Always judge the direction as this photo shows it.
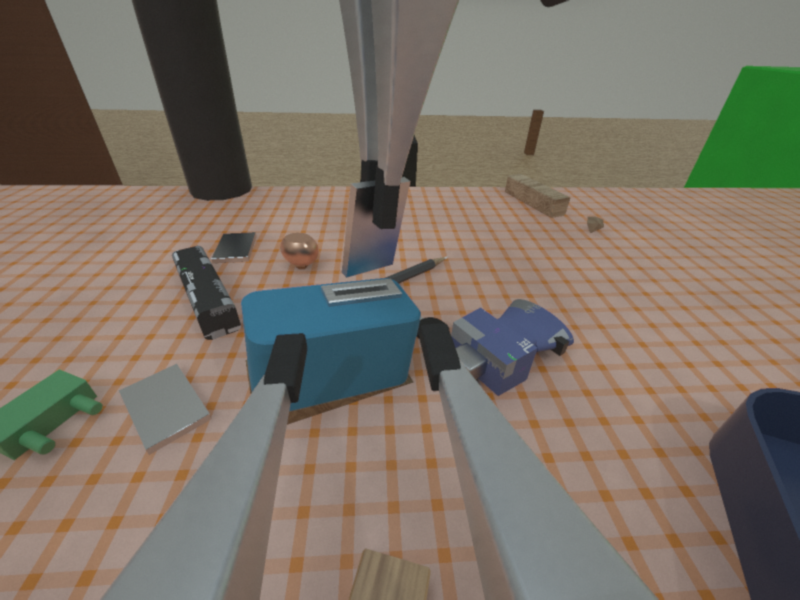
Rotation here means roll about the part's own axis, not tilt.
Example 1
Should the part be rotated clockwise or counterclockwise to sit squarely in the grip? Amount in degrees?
14° clockwise
